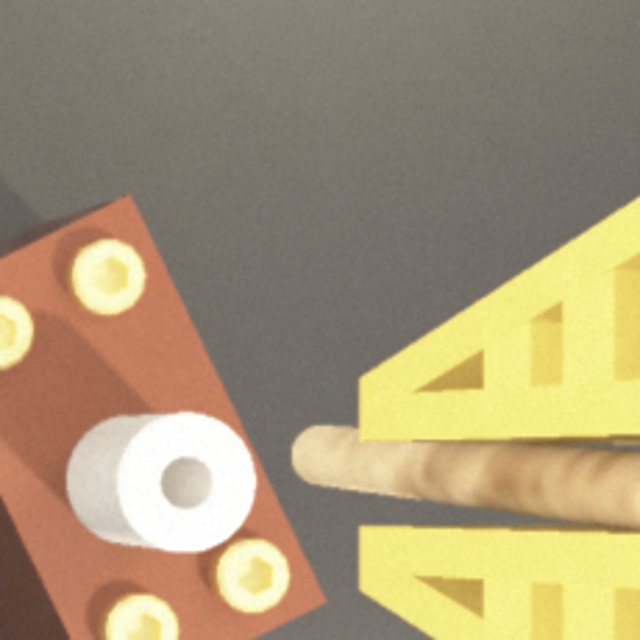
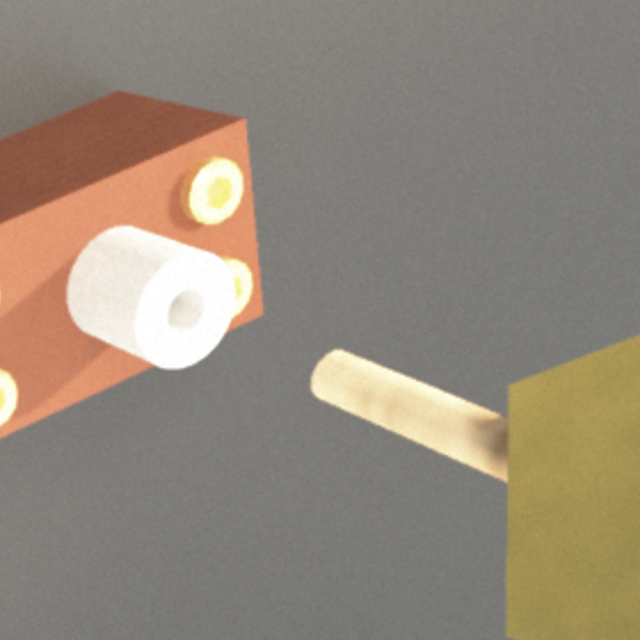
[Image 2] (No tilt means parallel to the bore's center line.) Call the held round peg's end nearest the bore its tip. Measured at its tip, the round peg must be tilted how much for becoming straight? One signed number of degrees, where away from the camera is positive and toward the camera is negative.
+3°
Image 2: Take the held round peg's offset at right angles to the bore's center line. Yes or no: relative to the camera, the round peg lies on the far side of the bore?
No
